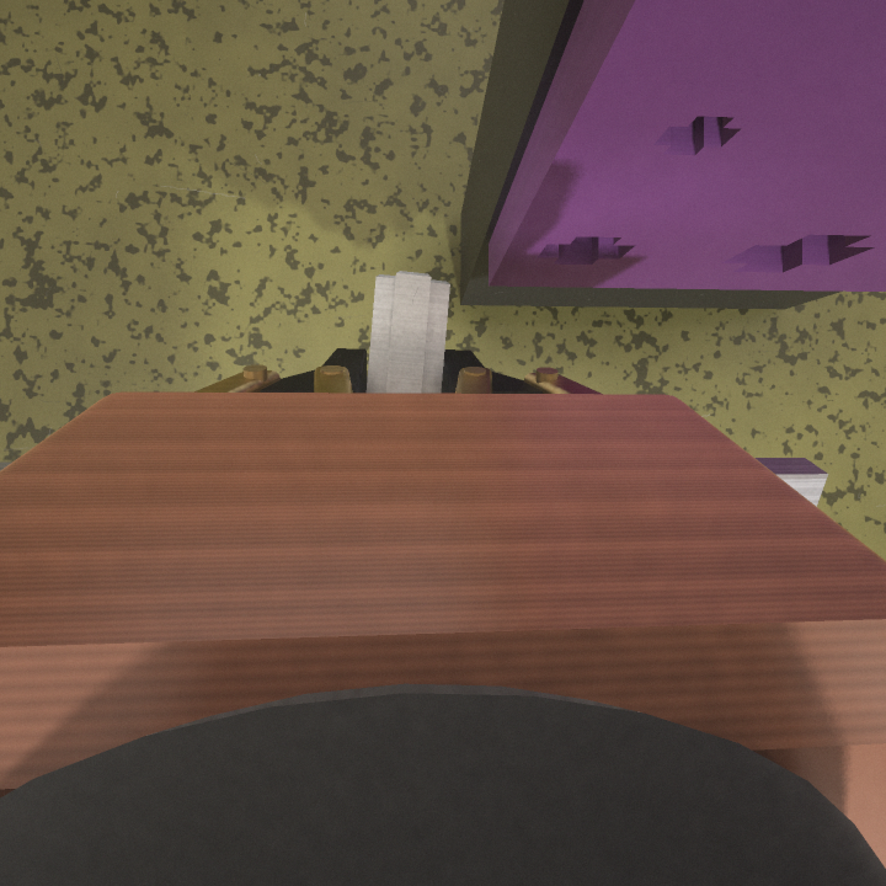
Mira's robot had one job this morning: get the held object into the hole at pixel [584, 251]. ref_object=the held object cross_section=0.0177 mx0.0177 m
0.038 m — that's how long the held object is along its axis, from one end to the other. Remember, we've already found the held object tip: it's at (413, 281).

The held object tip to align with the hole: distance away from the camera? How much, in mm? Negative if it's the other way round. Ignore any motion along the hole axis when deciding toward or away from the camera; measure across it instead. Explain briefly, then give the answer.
Leading end at (413, 281), hole at (584, 251)
Gap along the axis ≈ 2.7 mm
Pushed straight in, it lands at (413, 270)
Its miss has a component of 14.2 px further from the camera
Scale that way ≈ 1.28 px/mm
Offset = 14.2 / 1.28 = 11.1 mm
Final answer: -11.1
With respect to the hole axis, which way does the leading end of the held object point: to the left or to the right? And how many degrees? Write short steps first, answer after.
Leading end at (413, 281)
20 mm back along its center line: (406, 362)
If it were straight, that would be at (413, 363)
The difference has a component of 6.8 px to the left
At about 4.04 px/mm, that's 6.8 / 4.04 = 1.7 mm
Its rear end leans asin(1.7 / 20) = 5° that way, so its leading end points to the right
Final answer: 5 degrees right
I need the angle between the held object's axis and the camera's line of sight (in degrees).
75
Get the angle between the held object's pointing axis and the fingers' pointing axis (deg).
66
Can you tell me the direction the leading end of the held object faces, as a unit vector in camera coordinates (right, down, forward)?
[0.08, -1.00, 0.00]
